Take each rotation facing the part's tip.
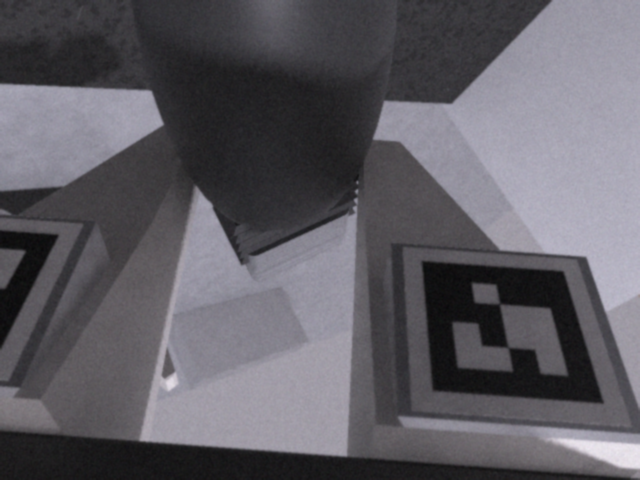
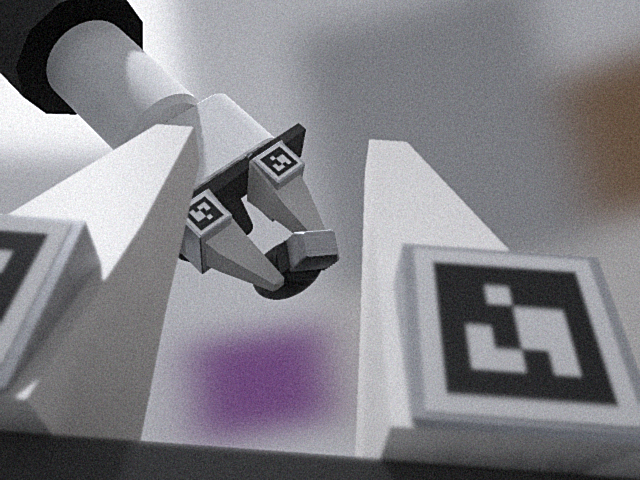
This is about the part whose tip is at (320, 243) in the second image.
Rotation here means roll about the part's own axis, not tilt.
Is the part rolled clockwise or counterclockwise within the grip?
clockwise

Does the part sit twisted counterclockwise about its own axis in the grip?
no

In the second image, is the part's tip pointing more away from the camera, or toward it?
toward
